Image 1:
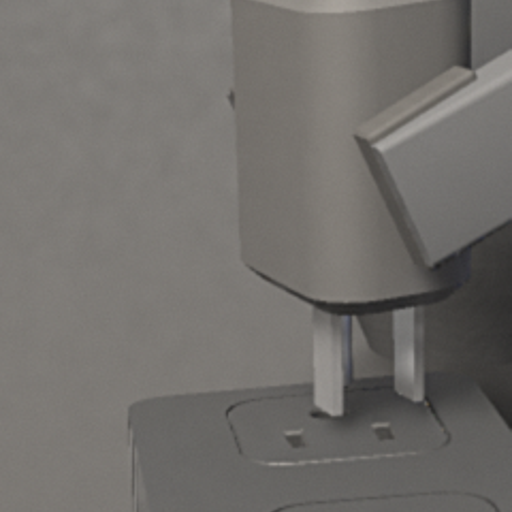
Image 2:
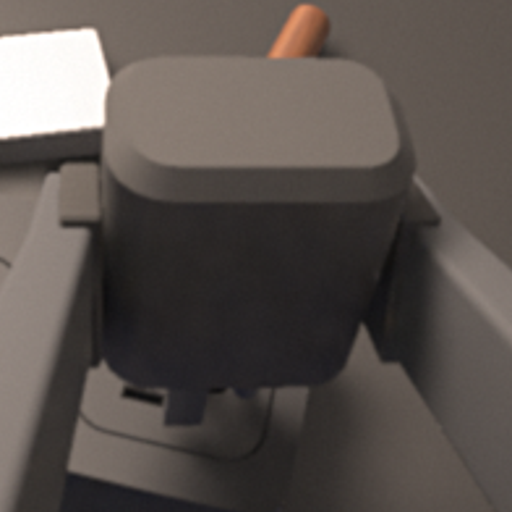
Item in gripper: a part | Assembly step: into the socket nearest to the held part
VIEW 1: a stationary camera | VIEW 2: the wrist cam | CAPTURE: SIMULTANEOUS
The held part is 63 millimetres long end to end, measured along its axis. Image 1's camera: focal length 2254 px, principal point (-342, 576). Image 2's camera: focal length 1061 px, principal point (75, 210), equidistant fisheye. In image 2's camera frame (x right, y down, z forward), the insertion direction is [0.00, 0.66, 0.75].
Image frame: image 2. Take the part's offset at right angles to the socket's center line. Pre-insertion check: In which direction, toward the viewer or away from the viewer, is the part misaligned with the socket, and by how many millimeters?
Toward the viewer, 4.0 mm

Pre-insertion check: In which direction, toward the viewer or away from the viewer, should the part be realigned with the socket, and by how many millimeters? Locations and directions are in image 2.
Away from the viewer, 4.0 mm

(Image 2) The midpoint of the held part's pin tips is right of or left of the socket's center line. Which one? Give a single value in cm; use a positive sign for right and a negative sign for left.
0.52

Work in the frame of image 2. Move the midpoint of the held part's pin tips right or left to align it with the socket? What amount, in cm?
Left, 0.52 cm

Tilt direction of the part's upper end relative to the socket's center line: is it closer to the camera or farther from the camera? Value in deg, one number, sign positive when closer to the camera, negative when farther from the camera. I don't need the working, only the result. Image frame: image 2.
0

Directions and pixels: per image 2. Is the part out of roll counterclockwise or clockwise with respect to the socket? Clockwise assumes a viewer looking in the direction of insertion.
Counterclockwise
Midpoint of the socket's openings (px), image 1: (335, 424)
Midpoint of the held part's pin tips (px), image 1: (353, 395)
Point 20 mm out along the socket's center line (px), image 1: (331, 295)
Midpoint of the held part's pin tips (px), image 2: (210, 389)
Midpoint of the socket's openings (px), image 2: (182, 371)
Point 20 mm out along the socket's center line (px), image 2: (193, 302)
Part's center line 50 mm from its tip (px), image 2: (249, 185)
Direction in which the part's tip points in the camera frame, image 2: [0.00, 0.65, 0.76]
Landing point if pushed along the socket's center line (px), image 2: (209, 397)
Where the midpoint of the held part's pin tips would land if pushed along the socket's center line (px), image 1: (354, 411)
